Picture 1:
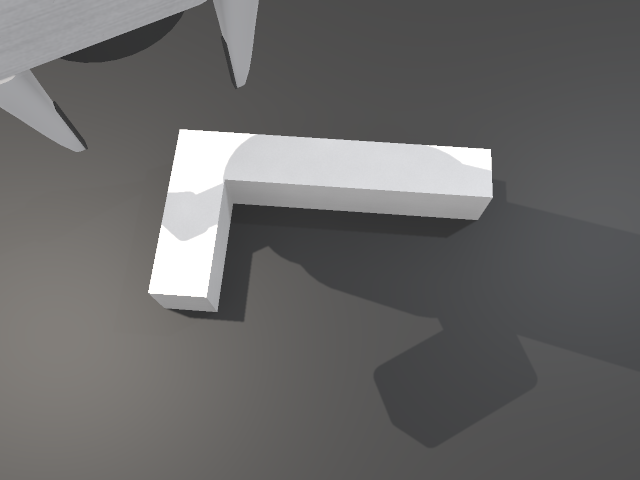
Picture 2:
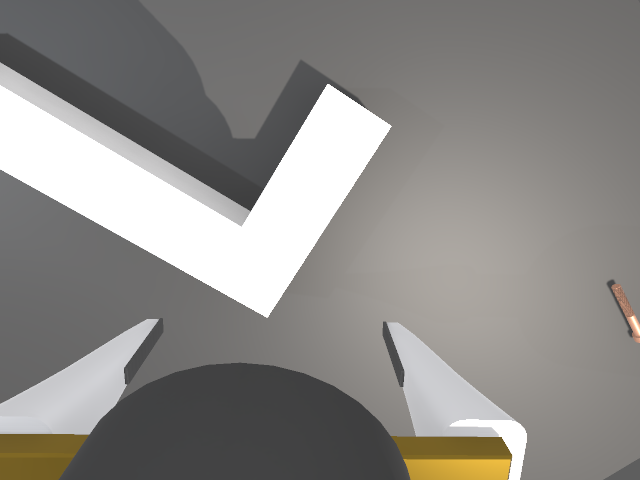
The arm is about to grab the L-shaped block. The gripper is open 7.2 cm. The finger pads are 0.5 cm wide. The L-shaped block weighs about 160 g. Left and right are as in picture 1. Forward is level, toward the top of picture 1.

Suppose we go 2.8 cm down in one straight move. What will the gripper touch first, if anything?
Nothing
